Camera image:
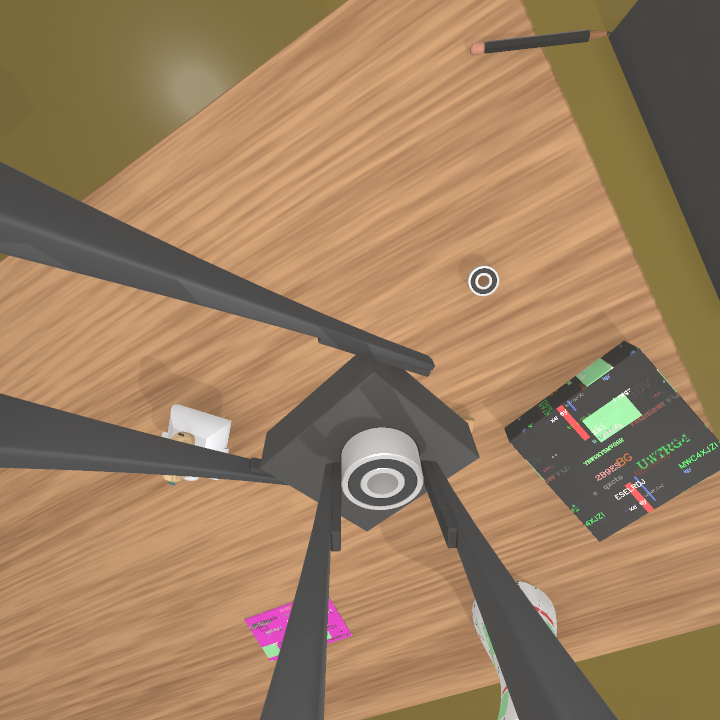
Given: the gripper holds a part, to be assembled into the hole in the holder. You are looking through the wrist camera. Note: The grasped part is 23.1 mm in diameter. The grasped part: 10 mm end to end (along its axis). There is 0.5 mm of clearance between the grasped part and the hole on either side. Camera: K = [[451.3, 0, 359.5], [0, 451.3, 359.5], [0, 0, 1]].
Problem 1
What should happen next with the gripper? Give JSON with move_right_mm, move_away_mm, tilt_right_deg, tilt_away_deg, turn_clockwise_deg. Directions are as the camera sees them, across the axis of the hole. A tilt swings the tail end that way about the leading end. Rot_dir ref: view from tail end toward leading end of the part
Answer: {"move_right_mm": 0.1, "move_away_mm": 0.5, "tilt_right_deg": 0, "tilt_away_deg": 0, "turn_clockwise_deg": 0}
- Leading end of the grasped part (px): [379, 456]
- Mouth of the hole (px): [380, 457]
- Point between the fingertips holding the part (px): [381, 468]
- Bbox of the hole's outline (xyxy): [340, 427, 419, 484]
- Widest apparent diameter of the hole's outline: 80 px
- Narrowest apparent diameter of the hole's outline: 57 px
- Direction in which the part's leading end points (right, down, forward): [-0.04, -0.55, 0.83]
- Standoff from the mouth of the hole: 0.2 mm
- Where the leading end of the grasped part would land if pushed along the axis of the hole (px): [379, 455]
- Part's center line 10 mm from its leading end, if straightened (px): [382, 482]
